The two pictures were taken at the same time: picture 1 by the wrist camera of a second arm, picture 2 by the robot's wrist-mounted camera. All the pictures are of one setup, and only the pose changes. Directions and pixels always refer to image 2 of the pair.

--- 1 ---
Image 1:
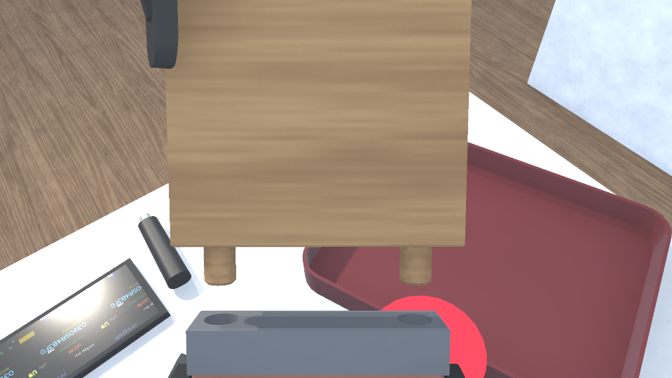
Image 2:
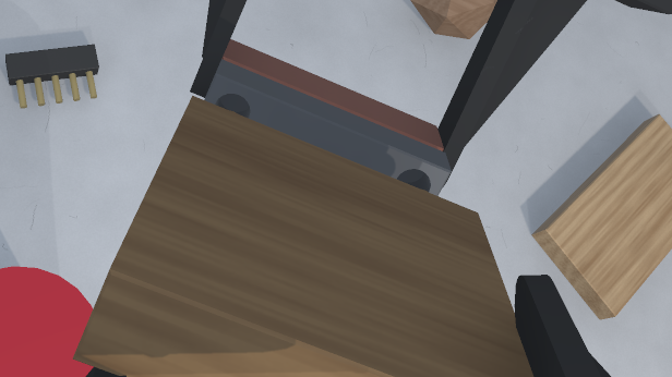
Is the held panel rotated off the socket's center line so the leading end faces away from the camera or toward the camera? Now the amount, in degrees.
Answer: 0°

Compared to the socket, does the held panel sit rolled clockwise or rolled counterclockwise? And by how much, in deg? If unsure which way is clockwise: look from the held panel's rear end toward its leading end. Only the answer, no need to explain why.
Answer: 0°

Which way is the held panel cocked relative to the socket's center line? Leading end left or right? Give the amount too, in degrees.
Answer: 0°

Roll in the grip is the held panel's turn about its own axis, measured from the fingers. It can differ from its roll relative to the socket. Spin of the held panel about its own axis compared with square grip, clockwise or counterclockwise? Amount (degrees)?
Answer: clockwise, 25°

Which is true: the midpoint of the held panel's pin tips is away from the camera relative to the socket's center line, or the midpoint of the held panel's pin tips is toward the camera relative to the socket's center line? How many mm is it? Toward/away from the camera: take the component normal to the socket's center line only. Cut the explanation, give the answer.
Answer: toward, 0.1 mm

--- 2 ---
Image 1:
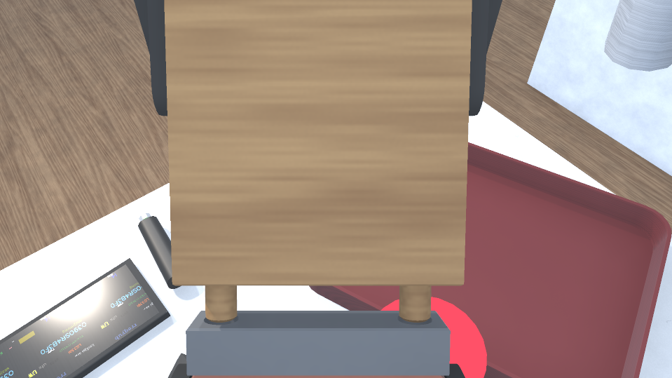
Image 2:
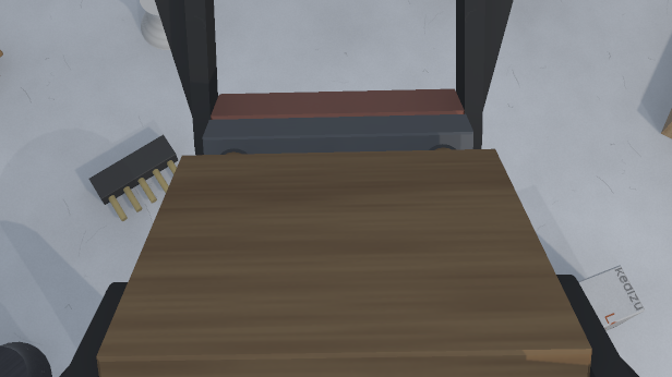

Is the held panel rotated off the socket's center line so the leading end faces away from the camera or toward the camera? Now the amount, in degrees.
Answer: 0°

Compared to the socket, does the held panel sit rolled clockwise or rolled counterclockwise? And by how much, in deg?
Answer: 0°

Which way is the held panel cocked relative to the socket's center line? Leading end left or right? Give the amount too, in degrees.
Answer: 0°

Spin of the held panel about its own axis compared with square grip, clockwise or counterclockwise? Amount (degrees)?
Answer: 0°

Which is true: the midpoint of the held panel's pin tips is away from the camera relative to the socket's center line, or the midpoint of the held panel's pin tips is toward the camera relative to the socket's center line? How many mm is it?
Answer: 0.0 mm

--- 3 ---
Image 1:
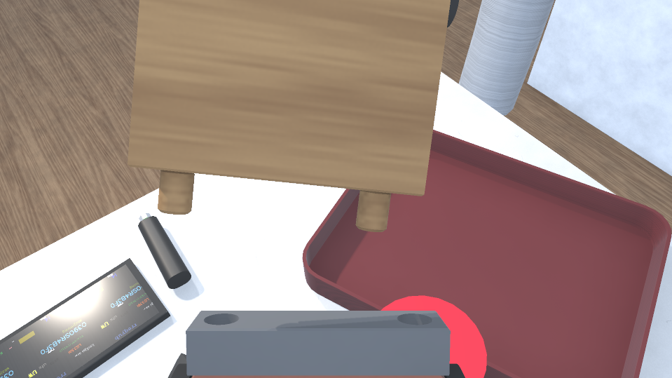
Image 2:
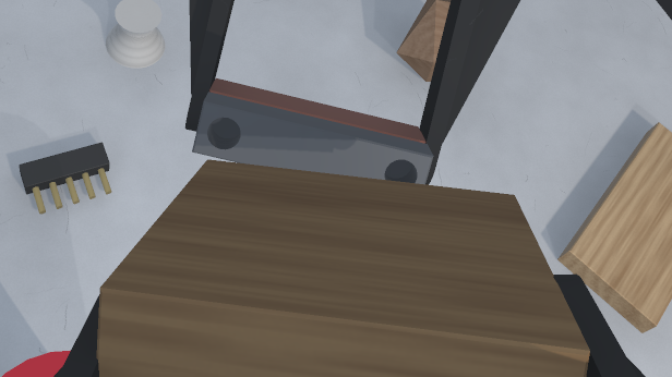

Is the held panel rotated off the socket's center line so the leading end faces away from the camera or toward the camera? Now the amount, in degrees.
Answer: away, 3°

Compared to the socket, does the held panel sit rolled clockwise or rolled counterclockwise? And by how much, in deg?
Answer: counterclockwise, 9°

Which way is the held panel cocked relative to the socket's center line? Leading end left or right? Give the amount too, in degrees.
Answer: right, 6°

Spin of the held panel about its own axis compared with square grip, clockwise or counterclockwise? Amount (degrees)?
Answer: clockwise, 7°

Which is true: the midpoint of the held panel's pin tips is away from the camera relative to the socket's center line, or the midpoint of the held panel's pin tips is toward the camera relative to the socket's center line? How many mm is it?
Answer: away, 2.9 mm
